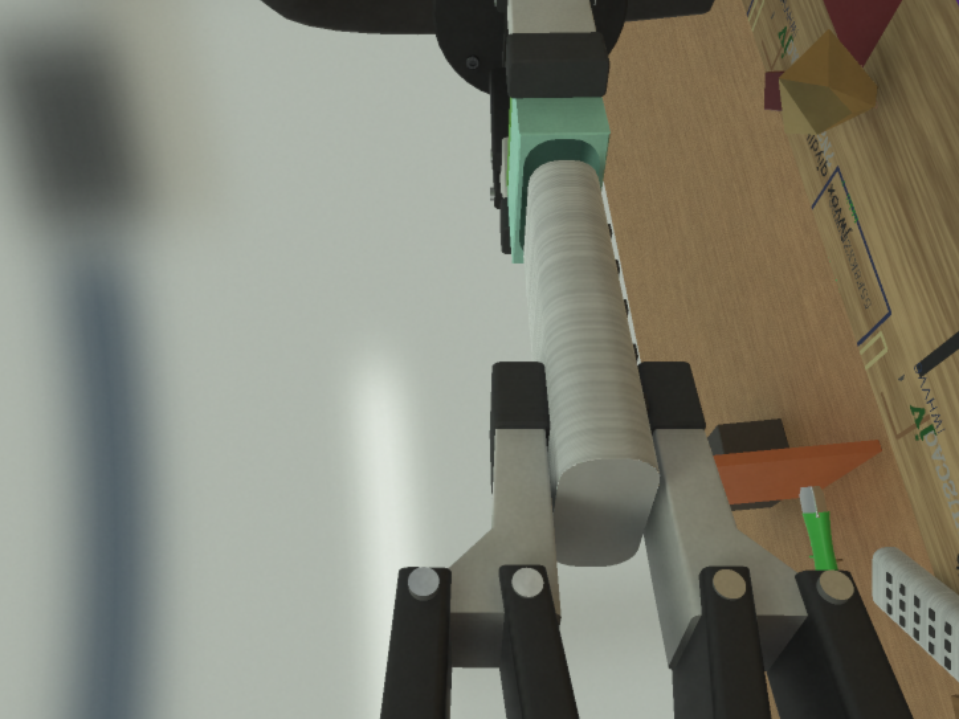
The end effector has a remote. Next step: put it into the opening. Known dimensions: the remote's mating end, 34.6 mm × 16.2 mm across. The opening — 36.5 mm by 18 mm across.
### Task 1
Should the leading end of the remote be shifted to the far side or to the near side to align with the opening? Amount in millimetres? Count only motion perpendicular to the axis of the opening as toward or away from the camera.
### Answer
0.8 mm to the near side

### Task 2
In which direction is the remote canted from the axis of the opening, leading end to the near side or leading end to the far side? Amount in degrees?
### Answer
0 deg

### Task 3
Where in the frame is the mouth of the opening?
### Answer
(557,203)

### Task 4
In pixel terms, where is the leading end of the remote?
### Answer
(559,221)

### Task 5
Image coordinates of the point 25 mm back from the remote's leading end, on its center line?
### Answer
(569,291)

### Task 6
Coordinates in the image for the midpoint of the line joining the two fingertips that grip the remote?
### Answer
(584,400)

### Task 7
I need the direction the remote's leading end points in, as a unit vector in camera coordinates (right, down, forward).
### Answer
[0.02, -0.72, 0.69]

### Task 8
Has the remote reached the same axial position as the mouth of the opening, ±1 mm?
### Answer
no

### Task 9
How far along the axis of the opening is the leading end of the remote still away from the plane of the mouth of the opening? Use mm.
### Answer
6.1 mm

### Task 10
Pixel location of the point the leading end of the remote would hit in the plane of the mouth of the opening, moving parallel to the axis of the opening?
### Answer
(557,206)
